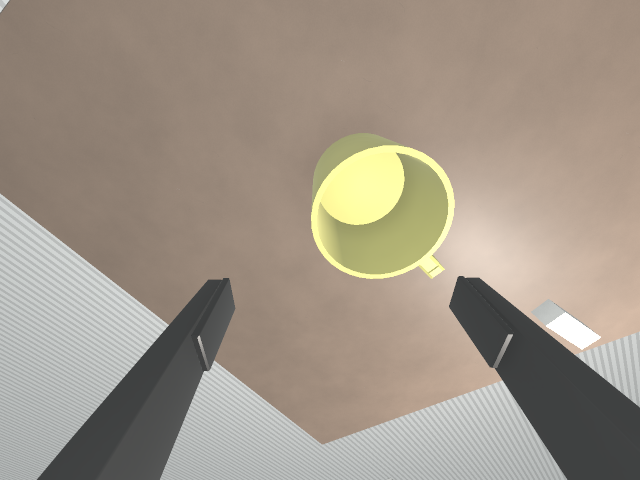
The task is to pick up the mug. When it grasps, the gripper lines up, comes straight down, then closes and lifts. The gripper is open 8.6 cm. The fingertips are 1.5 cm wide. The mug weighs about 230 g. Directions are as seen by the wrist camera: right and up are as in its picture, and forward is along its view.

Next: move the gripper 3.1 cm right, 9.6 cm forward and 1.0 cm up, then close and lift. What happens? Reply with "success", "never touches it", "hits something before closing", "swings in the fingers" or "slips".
hits something before closing

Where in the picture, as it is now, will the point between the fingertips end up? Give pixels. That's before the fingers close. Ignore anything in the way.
(372, 254)

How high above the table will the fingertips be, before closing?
5.7 cm

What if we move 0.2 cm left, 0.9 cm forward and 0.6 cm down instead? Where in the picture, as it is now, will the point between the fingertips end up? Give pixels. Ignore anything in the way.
(336, 301)

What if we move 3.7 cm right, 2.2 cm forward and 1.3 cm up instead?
(417, 255)

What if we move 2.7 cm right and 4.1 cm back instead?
(479, 329)

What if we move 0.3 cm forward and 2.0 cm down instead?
(342, 339)
